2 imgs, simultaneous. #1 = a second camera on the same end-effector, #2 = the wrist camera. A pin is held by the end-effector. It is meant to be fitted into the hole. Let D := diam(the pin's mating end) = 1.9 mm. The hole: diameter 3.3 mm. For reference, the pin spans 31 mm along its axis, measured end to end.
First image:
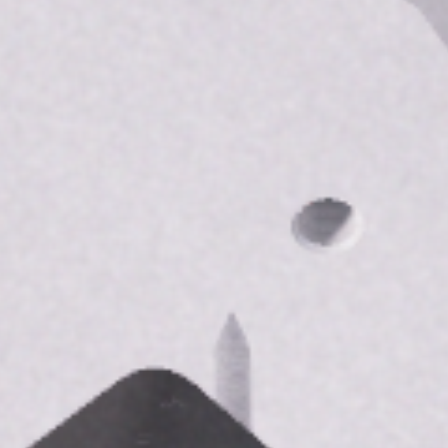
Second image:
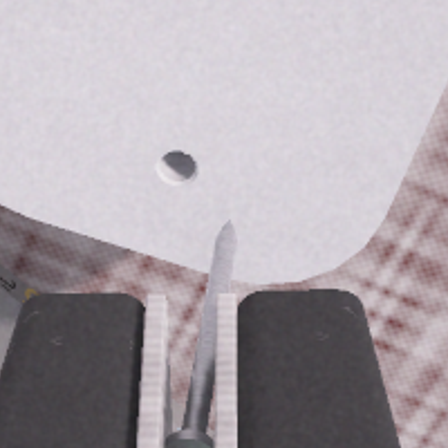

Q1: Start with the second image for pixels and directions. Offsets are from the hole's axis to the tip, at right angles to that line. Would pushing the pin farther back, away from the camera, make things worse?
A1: No

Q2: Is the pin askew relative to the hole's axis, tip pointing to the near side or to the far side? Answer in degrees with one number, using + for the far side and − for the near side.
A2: 0
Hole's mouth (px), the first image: [327, 226]
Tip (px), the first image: [231, 313]
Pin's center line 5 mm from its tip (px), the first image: [232, 379]
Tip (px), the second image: [229, 220]
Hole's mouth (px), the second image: [177, 168]
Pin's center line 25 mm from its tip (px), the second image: [197, 409]
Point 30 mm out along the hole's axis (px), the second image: [132, 375]
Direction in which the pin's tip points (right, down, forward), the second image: [0.07, -0.55, 0.83]
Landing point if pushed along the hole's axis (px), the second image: [240, 153]
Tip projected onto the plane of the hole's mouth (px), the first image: [229, 182]

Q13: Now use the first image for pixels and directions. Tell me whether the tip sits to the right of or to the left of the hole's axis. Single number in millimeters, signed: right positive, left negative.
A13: -5.3

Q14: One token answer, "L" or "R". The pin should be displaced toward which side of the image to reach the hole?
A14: R
